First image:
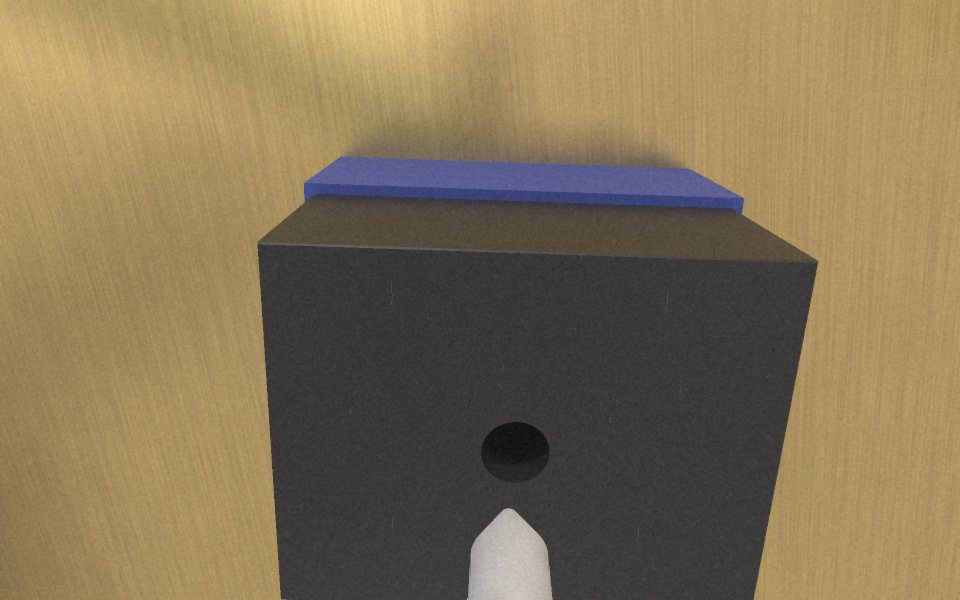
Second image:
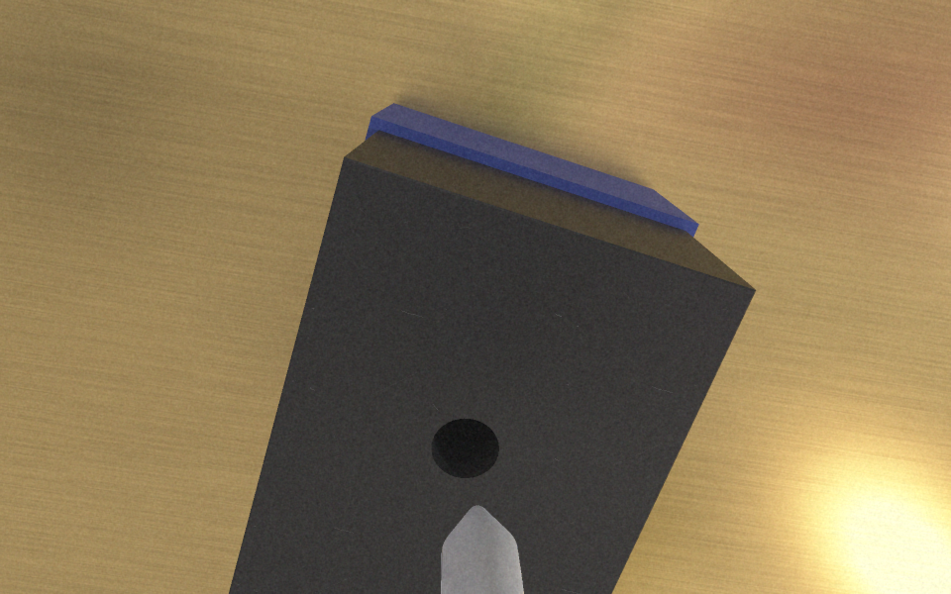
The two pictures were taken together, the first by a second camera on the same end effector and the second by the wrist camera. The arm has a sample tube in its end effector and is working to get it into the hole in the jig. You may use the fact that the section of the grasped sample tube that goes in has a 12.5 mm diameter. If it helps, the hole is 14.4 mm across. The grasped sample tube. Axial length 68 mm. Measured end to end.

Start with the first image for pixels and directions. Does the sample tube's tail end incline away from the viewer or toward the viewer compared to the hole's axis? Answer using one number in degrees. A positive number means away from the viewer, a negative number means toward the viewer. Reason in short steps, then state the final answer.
If it were straight, the sample tube would be seen about 35° from end-on
It's seen about 34° from end-on
Its tail end leans 35 - 34 = 1° toward the viewer, so its tip points away from the viewer
Answer: -1

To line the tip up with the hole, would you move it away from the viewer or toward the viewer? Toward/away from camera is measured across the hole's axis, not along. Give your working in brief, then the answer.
The first image: tip at (508,516), hole at (515,452)
The second image: tip at (477,513), hole at (465,448)
Let g be the gap along the axis, d the offset away from the first image's camera, and s the offset to the right in the first image
s ≈ -2.2 mm
In the first image it looks 10.8 mm out along the axis: 0.51 g + 0.86 d + 0.01 s = 10.8
In the second image it looks 11.1 mm out along the axis: 0.51 g - 0.15 d + 0.85 s = 11.1
Solving: g = 24.8 mm, d = -2.1 mm
Answer: Away

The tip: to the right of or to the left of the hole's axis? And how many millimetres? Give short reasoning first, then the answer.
Tip at (508,516), hole at (515,452)
Gap along the axis ≈ 24.8 mm
Pushed straight in, it lands at (504,444)
Its miss has a component of 10.4 px to the left
Scale that way ≈ 4.78 px/mm
Offset = 10.4 / 4.78 = 2.2 mm
Answer: 2.2 mm left

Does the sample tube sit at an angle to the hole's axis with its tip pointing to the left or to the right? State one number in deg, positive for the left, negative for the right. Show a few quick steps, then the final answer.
Tip at (508,516)
10 mm back along its center line: (509,551)
If it were straight, that would be at (510,553)
The difference has a component of 1.6 px to the left
At about 6.13 px/mm, that's 1.6 / 6.13 = 0.3 mm
Its tail end leans asin(0.3 / 10) = 2° that way, so its tip points to the right
Answer: -2
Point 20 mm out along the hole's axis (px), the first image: (520,509)
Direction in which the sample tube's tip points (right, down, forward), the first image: [0.03, -0.29, 0.96]
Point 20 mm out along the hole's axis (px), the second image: (463,505)
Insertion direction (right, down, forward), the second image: [0.00, -0.32, 0.95]
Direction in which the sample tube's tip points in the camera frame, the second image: [-0.03, -0.30, 0.95]
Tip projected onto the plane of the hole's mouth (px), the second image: (477,441)

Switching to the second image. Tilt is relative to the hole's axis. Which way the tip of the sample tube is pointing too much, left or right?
It points too much to the left.
